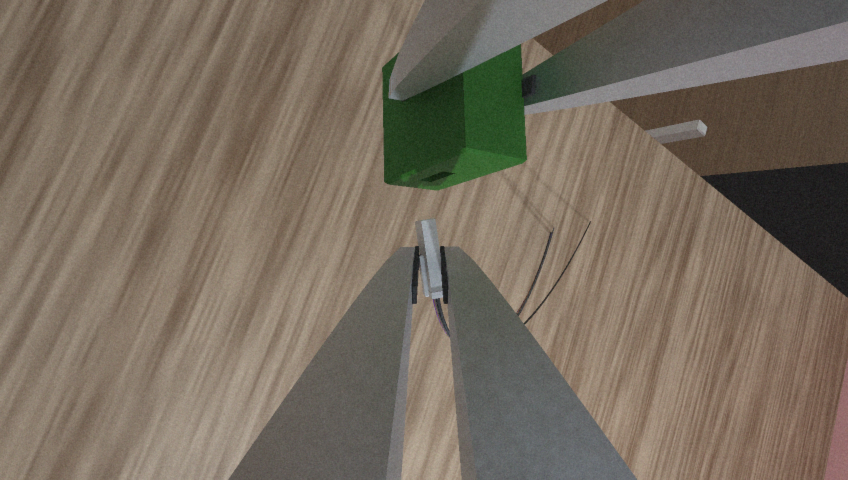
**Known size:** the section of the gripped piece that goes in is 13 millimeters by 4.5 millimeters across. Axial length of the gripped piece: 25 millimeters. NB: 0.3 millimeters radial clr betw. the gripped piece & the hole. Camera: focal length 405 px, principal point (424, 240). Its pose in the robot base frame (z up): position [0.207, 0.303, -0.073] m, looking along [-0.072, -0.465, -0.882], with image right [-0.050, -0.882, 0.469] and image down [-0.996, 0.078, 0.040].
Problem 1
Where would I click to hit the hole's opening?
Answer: (436, 176)
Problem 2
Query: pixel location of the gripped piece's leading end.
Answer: (424, 219)
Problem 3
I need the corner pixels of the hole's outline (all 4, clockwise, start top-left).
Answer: (419, 180), (442, 171), (455, 173), (431, 182)
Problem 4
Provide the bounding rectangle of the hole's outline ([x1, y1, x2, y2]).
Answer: [419, 171, 455, 182]
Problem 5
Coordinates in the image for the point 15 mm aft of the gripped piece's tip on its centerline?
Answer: (431, 265)
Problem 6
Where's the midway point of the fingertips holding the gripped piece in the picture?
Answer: (429, 253)
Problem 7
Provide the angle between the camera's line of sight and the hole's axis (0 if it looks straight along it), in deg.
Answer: 75.9
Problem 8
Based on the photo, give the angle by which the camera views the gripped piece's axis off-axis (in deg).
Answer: 89.4
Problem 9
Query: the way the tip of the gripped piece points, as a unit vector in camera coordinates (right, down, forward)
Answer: [-0.14, -0.99, -0.04]
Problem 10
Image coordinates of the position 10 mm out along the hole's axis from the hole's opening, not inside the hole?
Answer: (437, 206)
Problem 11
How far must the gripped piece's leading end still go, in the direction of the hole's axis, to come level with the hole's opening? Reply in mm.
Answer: 14.8 mm
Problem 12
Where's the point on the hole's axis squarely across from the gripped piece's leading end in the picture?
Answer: (438, 220)
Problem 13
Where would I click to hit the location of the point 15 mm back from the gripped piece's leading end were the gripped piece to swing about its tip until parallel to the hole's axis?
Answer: (425, 265)
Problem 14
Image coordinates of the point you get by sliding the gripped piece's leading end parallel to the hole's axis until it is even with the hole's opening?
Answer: (423, 175)
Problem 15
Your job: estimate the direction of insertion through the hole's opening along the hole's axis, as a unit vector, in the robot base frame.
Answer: [0.99, -0.10, -0.13]
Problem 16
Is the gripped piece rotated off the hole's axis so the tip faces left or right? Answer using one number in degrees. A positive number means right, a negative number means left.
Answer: -6.6
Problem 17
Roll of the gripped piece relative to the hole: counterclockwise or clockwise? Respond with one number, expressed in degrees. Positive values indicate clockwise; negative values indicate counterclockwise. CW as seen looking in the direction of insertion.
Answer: -24.9
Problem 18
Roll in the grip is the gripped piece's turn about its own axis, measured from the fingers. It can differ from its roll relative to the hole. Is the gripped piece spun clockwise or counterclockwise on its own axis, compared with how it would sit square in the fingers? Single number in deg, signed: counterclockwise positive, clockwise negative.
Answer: -11.1
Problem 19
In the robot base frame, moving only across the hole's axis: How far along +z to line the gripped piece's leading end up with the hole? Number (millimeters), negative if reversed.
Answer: 0.1
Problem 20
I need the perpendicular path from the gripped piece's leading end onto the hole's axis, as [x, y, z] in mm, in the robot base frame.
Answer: [-0.5, -5.1, 0.1]
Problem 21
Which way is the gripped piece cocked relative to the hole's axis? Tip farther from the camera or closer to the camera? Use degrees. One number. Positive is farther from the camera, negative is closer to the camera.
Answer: -7.6
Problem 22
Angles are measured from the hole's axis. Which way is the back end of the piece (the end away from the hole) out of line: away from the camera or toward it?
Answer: Away from the camera
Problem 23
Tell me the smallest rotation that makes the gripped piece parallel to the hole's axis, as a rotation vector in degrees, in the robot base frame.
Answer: [-1, 3, -9]
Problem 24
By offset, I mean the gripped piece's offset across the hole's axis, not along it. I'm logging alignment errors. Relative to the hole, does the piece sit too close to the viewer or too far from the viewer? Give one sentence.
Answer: It sits too close to the viewer.
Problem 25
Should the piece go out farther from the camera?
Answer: Yes
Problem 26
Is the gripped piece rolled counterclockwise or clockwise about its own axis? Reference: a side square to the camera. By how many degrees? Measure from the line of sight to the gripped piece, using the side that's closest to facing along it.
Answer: 10.5° clockwise
